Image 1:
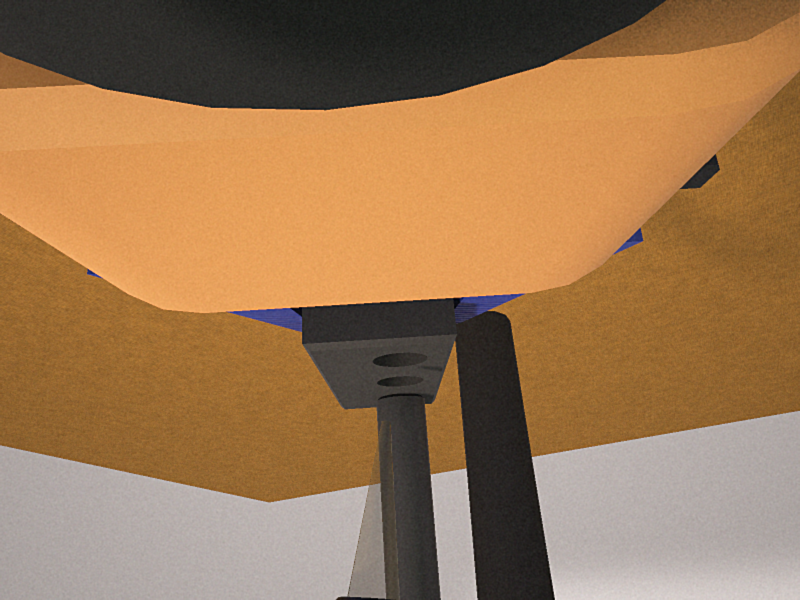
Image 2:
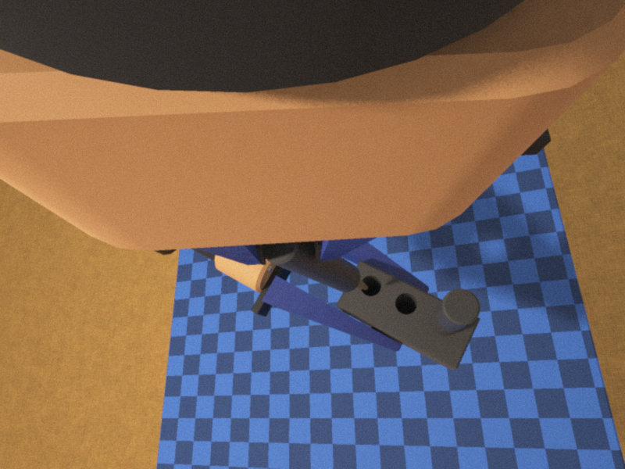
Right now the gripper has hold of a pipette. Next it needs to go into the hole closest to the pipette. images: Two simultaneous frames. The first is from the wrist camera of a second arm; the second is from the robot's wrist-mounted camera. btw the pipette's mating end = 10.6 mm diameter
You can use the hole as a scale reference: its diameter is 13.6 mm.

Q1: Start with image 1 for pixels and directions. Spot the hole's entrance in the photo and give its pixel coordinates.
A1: [400, 360]
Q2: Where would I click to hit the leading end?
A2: [386, 422]
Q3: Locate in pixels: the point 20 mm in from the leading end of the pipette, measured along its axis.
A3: [379, 511]
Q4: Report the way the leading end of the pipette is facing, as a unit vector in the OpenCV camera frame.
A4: [0.06, -0.85, 0.52]
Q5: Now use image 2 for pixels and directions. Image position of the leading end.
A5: [366, 287]
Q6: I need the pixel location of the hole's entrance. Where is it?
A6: [370, 285]
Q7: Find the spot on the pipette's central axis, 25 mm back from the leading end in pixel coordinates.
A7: [353, 281]
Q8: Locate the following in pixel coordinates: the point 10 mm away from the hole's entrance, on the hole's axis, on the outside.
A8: [369, 283]
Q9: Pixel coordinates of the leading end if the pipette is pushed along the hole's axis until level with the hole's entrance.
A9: [368, 291]
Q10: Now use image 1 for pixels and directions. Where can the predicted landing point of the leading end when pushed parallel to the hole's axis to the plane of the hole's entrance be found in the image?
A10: [382, 361]
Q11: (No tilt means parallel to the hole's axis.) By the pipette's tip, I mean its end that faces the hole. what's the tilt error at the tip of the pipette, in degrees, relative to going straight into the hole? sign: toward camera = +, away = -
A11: -10.9°
